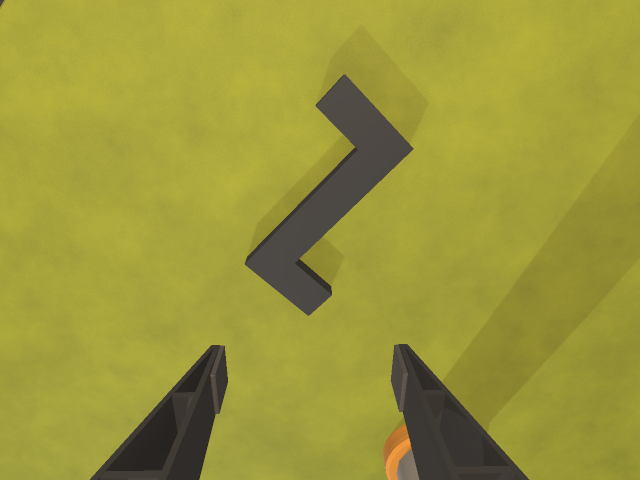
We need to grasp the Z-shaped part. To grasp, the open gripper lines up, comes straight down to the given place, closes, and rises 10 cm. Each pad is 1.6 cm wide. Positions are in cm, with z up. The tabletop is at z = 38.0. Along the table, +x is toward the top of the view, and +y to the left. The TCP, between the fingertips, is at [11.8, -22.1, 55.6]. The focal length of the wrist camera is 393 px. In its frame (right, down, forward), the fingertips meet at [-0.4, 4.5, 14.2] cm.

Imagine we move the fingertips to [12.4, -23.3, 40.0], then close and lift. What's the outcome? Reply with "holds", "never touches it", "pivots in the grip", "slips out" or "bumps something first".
never touches it
